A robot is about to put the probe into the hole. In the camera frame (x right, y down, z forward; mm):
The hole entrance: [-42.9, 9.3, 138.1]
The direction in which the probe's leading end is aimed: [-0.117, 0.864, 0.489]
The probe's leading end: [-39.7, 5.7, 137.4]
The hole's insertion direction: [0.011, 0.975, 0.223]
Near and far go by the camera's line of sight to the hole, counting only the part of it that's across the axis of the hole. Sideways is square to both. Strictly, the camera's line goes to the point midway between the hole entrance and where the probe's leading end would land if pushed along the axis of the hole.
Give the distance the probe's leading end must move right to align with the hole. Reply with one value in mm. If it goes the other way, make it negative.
-3.0

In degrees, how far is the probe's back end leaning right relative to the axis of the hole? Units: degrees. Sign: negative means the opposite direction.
2

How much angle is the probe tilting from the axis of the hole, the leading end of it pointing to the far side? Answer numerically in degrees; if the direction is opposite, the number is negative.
18
